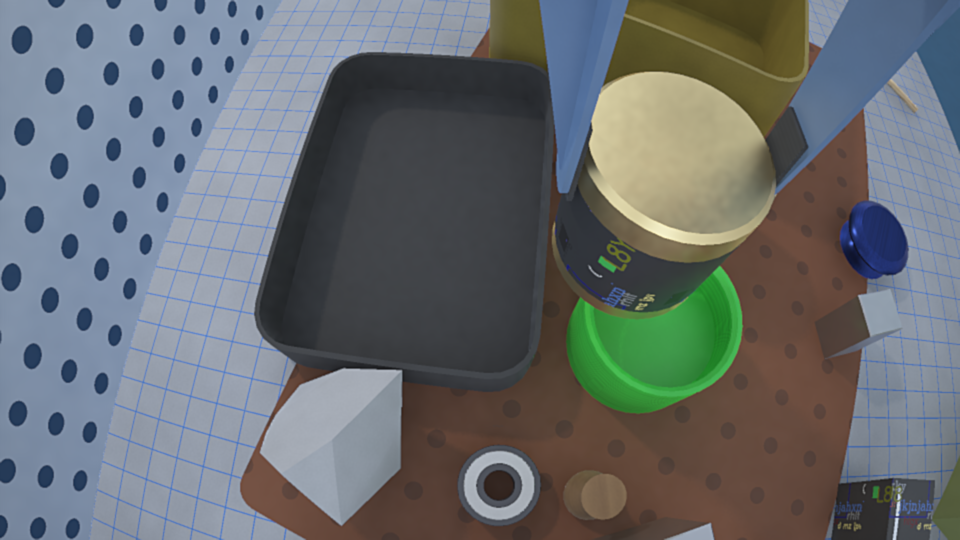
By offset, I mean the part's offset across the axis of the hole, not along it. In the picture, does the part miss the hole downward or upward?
It misses upward in the picture.

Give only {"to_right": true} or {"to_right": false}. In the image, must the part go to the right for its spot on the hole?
{"to_right": true}
